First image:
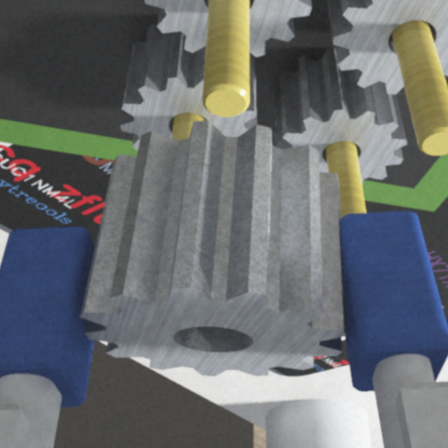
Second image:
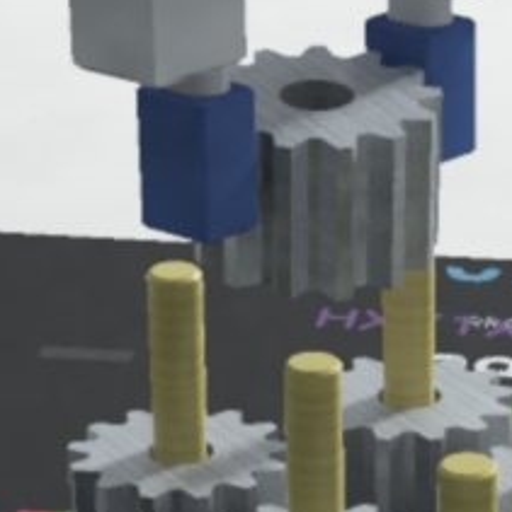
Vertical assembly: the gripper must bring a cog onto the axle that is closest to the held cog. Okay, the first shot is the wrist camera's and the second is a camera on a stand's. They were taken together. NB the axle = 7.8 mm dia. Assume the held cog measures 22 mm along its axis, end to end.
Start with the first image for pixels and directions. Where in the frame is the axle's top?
(225, 103)
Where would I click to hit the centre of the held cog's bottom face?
(225, 189)
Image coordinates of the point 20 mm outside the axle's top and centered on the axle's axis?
(222, 206)
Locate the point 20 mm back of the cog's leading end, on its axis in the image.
(214, 326)
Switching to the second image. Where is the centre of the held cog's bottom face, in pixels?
(315, 245)
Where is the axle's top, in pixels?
(313, 361)
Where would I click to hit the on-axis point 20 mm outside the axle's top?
(311, 223)
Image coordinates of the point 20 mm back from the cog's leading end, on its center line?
(316, 107)
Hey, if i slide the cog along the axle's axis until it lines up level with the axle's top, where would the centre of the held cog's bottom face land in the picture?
(316, 361)
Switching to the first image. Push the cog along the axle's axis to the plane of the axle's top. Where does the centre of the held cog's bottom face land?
(227, 105)
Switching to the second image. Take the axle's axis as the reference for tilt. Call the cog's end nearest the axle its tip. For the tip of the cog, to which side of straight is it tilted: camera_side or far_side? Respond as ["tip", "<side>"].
["tip", "far_side"]
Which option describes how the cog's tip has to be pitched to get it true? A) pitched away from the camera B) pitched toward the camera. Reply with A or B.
B
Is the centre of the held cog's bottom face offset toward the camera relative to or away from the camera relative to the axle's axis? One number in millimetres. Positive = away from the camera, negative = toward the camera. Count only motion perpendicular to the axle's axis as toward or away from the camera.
0
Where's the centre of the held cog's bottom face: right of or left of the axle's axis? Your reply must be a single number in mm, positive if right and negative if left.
0
